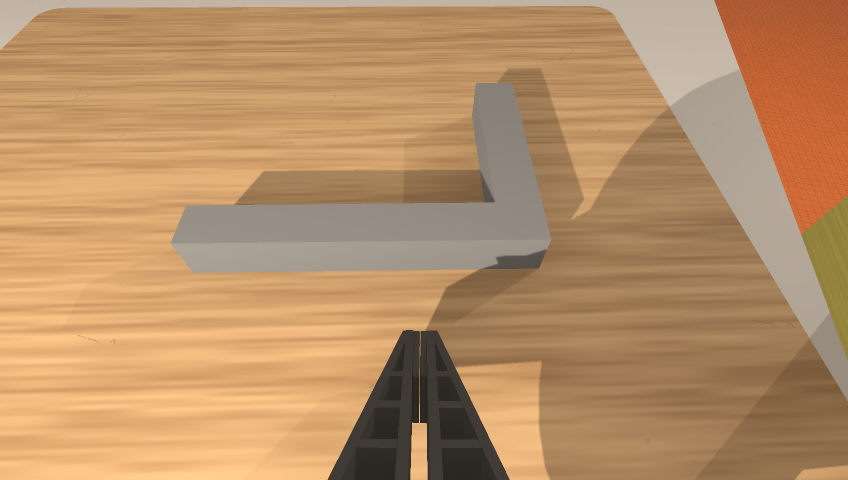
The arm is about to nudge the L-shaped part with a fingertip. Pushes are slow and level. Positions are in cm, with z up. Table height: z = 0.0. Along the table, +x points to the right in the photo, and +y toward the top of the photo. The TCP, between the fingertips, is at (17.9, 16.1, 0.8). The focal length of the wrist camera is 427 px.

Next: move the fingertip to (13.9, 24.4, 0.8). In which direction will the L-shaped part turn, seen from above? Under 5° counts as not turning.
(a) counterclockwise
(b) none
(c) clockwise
c

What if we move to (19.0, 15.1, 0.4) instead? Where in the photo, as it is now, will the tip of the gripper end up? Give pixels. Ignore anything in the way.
(452, 384)

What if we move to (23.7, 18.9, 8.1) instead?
(655, 129)

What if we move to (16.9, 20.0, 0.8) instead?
(395, 257)
